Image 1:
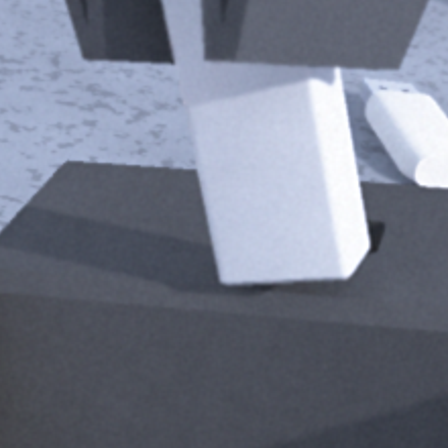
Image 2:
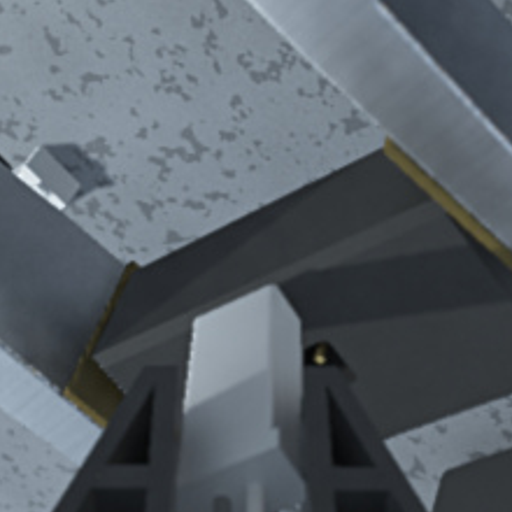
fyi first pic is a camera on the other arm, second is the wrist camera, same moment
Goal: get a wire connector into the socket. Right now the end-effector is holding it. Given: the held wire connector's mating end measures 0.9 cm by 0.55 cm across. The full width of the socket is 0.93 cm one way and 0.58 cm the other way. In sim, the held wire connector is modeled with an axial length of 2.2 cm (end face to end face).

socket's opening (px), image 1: (318, 232)
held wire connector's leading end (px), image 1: (296, 267)
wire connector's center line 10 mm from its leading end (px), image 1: (268, 123)
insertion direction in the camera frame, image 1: [0.00, 0.91, 0.41]
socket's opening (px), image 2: (305, 374)
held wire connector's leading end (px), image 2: (247, 320)
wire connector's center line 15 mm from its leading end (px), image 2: (241, 429)
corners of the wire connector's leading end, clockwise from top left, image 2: (193, 318), (274, 281), (302, 322), (222, 358)
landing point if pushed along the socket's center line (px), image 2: (251, 310)
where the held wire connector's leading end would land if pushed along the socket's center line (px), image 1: (296, 287)
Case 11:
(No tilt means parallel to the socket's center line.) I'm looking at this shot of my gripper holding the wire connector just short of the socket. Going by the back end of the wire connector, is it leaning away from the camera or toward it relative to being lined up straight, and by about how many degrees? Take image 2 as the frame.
Toward the camera, 6°
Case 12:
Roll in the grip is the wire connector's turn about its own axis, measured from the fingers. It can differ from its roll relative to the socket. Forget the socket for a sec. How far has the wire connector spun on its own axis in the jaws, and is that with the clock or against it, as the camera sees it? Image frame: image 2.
30 degrees against the clock
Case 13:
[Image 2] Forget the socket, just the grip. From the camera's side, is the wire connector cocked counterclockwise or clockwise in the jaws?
counterclockwise
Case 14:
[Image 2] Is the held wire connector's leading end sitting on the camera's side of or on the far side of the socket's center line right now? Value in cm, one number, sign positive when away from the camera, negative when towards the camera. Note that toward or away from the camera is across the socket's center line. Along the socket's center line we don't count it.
-0.6
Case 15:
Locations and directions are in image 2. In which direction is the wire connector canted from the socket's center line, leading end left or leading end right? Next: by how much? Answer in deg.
left, 10 degrees
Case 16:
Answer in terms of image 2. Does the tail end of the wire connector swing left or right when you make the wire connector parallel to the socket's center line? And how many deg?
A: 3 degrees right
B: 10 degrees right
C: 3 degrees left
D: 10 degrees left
D
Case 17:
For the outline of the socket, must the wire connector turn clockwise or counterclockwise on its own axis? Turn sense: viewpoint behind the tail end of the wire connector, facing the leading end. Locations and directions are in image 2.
counterclockwise
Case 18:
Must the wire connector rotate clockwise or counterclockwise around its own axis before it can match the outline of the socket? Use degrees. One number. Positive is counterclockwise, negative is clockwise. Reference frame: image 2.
+6
